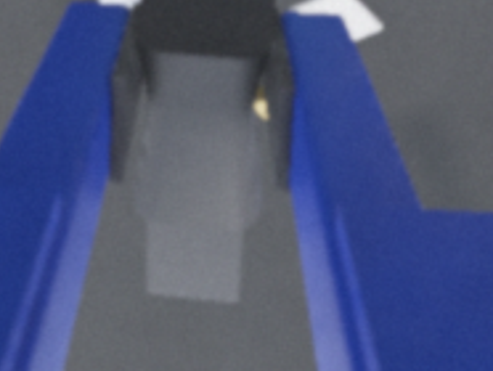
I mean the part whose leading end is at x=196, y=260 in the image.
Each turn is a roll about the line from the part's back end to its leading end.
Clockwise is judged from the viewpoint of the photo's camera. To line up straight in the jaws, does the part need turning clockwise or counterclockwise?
Counterclockwise
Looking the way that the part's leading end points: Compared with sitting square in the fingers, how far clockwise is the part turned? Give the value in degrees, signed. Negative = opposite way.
3
